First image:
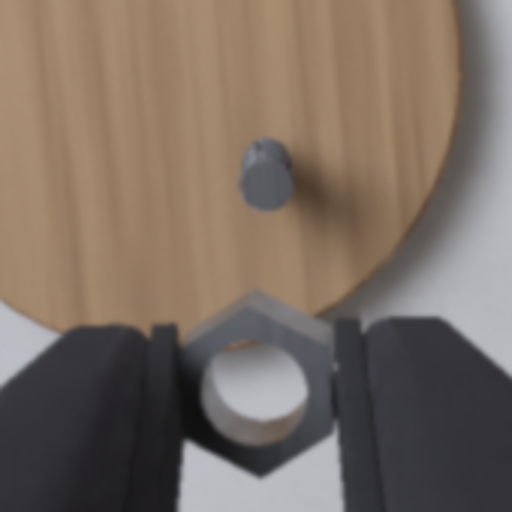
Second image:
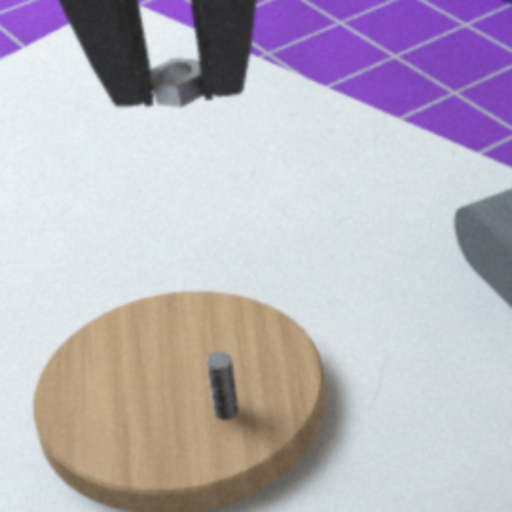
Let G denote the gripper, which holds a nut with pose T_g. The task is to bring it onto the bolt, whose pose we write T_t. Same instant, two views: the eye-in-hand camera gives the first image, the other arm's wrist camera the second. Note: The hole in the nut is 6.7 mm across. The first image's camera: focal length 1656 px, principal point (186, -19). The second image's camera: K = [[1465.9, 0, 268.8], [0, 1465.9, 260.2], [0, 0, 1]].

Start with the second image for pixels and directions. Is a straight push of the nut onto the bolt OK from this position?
Not yet. Tilt the nut's tail end 5° right, pivoting on its leading end. Then guide it straight on.
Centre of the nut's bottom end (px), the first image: (262, 369)
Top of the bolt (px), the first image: (265, 186)
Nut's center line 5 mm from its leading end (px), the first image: (254, 392)
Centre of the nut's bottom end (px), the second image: (180, 93)
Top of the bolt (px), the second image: (218, 359)
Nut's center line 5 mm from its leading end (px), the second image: (175, 72)
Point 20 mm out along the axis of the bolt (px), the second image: (208, 291)
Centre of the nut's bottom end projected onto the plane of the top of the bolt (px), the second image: (219, 359)
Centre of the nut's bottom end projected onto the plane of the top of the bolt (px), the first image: (267, 186)
